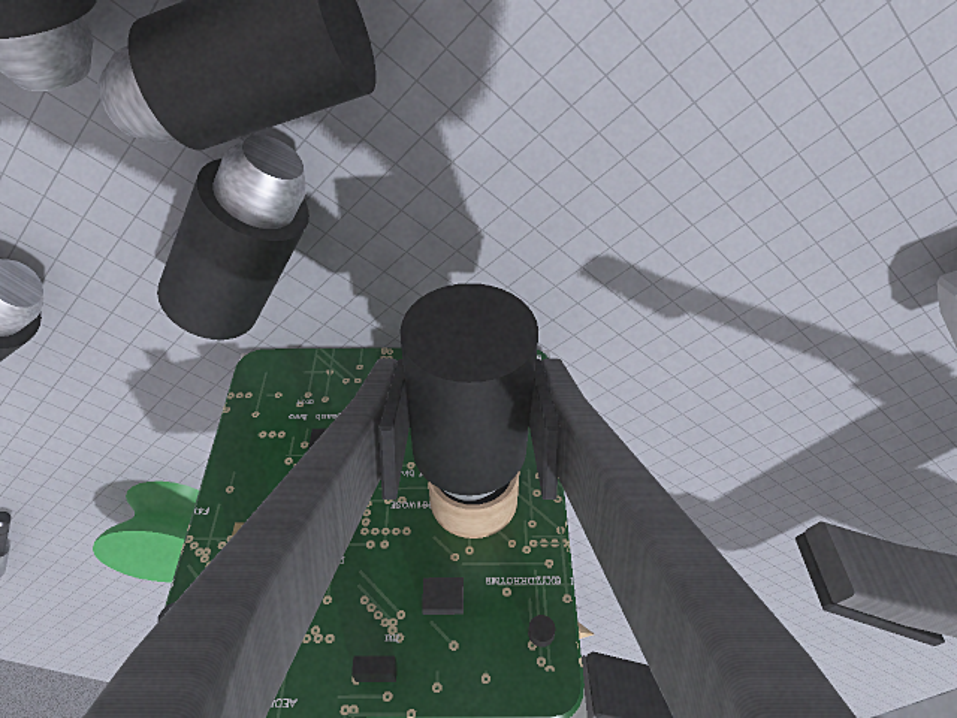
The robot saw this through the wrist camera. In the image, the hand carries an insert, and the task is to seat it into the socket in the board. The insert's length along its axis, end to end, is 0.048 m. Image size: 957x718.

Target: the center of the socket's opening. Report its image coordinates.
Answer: [473, 469]
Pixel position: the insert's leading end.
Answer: [469, 475]
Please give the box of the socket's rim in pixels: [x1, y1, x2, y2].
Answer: [433, 437, 512, 504]
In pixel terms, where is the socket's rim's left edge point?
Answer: [433, 470]
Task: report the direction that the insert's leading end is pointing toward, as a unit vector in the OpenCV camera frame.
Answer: [0.00, 0.67, 0.74]
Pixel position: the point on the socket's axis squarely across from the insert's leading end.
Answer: [473, 467]
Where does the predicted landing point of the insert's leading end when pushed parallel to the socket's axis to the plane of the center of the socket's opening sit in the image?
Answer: [469, 478]
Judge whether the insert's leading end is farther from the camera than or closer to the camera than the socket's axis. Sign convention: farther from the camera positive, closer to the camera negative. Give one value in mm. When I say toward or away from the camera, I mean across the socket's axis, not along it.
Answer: -2
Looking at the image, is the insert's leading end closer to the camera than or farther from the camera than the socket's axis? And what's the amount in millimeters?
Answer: closer, 2 mm
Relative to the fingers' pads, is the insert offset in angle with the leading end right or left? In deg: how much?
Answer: 0°
